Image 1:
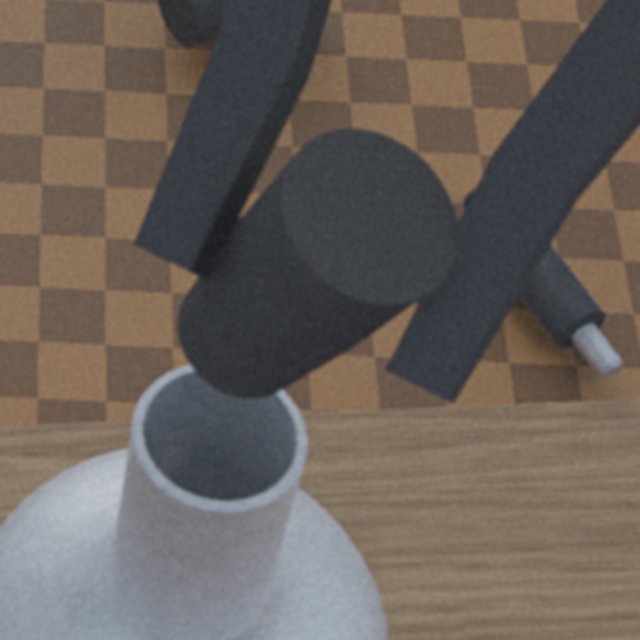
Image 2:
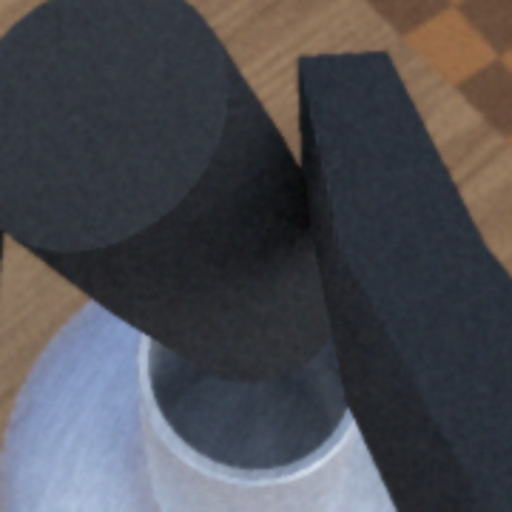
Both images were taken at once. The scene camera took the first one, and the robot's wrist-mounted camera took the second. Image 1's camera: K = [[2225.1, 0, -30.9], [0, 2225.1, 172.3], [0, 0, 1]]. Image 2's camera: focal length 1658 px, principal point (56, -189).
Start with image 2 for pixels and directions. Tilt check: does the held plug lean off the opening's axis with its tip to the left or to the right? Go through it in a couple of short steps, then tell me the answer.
Tip at (254, 286)
30 mm back along its center line: (113, 134)
If it were straight, that would be at (261, 135)
The difference has a component of 148.1 px to the left
At about 14.74 px/mm, that's 148.1 / 14.74 = 10.0 mm
Its top leans asin(10.0 / 30) = 19° that way, so its tip points to the right
Answer: Right
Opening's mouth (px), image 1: (220, 433)
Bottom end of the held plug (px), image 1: (240, 334)
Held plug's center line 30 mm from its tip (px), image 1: (353, 230)
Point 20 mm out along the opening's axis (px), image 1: (239, 340)
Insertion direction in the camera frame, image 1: [-0.03, 0.63, 0.78]
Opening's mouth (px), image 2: (250, 362)
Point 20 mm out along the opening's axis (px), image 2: (253, 289)
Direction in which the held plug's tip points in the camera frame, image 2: [0.41, 0.56, 0.72]
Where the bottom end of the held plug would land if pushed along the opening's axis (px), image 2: (251, 363)
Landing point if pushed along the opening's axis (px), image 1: (219, 432)
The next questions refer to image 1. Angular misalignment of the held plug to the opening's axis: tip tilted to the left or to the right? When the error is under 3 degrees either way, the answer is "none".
Left
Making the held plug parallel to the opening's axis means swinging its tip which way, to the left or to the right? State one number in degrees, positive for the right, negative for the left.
18
